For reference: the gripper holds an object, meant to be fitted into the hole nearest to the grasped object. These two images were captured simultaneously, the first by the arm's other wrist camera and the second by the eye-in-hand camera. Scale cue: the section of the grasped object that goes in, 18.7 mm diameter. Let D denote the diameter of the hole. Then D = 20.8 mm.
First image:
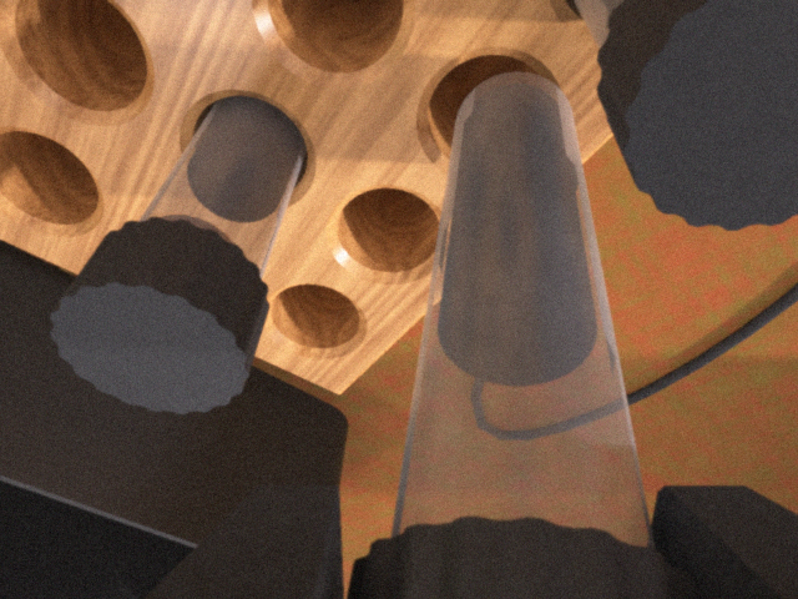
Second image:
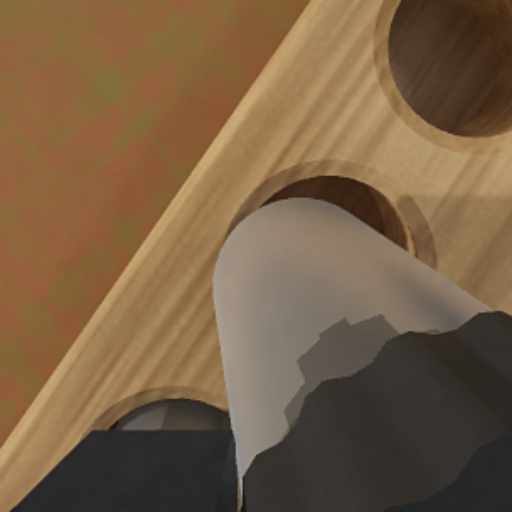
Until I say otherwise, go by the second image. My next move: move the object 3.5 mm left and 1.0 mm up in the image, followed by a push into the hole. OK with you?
No. That move goes the wrong way. Swing the object's rear end 4.7° left, pivoting on its tip. Shift the object 3.5 mm right and 1.0 mm up in the image. Then guide it straight in.

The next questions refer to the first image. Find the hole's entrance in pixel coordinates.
(489,121)

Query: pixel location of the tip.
(513,127)

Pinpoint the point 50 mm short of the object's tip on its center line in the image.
(515,351)

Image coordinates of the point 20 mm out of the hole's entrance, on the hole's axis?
(496,186)

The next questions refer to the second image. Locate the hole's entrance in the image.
(329,268)

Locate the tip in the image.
(298,283)

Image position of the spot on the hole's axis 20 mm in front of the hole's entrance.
(341,298)

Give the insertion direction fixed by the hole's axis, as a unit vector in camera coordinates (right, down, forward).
[-0.06, 0.02, 1.00]

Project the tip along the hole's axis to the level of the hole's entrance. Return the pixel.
(298,277)

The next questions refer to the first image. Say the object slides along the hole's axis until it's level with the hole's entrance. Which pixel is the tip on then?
(511,117)

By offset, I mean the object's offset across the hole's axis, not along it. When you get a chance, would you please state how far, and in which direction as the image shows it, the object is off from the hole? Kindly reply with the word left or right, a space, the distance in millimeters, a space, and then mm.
right 3.7 mm

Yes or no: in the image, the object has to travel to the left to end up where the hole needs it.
Yes
